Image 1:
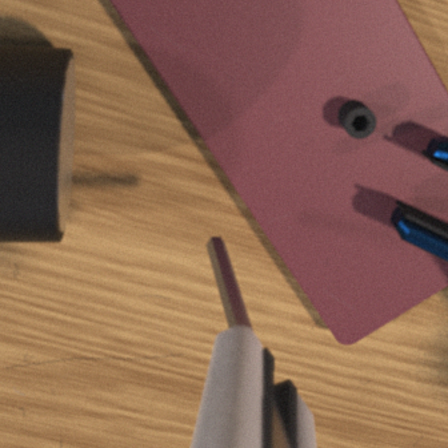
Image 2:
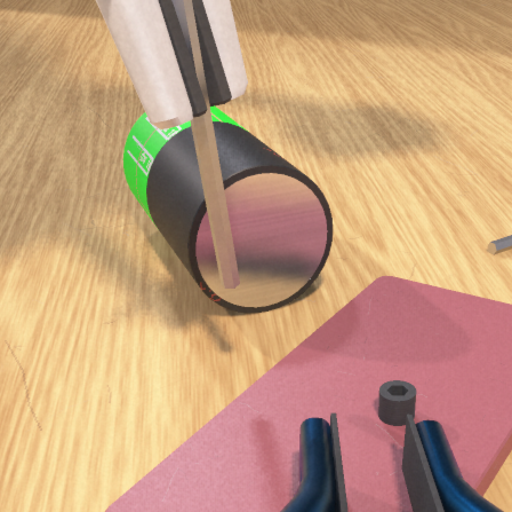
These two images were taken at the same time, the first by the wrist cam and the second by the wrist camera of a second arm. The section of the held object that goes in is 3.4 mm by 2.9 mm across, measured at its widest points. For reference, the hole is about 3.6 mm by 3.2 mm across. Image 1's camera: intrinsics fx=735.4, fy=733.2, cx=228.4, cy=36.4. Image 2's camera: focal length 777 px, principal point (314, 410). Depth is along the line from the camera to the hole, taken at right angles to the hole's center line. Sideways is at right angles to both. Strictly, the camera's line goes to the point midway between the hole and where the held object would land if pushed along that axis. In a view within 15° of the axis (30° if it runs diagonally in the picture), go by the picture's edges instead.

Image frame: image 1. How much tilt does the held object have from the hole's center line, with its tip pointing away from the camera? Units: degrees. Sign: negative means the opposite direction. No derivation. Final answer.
-7.4
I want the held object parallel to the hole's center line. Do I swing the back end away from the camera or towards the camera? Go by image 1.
Towards
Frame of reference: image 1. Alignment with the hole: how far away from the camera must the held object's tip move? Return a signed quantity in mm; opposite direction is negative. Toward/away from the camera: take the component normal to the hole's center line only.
-2.7
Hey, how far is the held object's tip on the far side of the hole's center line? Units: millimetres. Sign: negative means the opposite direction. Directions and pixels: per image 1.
2.7
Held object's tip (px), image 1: (215, 243)
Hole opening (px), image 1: (360, 123)
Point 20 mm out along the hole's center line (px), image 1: (396, 162)
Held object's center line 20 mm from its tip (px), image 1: (238, 319)
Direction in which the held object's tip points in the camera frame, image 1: [-0.19, -0.31, 0.93]
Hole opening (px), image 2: (397, 390)
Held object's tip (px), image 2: (230, 284)
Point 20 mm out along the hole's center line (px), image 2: (403, 280)
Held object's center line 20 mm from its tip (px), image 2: (211, 178)
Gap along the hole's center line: 11.1 mm
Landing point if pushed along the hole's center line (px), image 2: (235, 339)
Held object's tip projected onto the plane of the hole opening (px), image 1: (209, 215)
